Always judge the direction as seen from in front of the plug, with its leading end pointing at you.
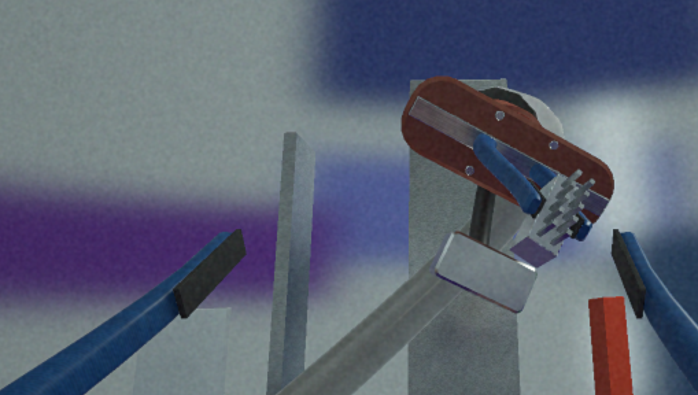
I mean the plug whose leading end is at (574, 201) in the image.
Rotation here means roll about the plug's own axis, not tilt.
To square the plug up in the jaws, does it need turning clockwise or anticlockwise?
anticlockwise
